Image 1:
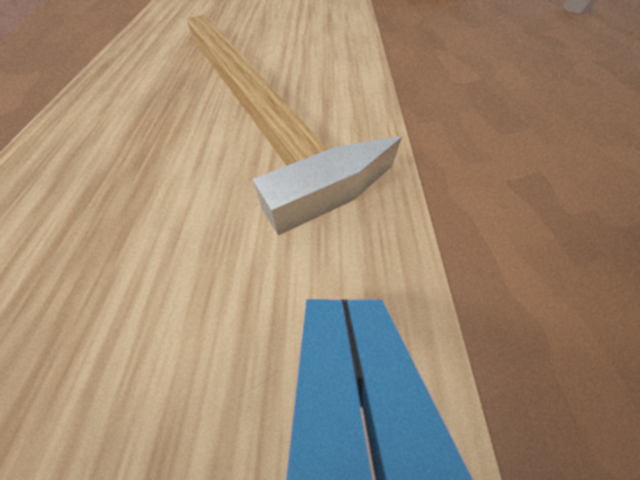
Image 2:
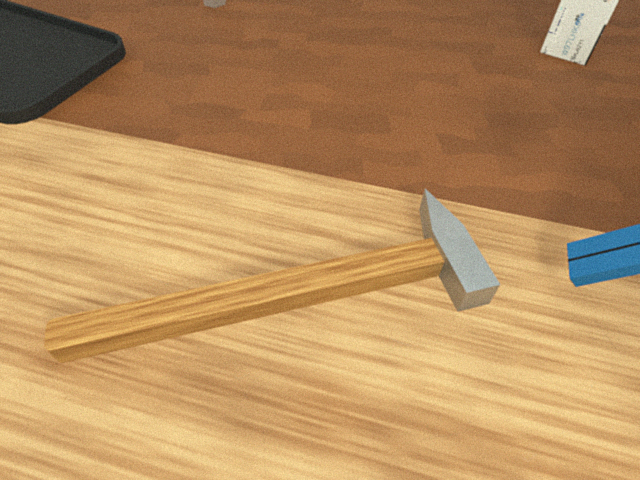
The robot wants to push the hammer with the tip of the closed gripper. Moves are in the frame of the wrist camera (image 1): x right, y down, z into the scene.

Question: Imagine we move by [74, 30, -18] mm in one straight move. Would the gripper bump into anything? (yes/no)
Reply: no

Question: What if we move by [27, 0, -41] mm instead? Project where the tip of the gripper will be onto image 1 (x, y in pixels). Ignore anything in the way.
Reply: [476, 357]

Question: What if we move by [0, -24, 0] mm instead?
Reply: [343, 250]
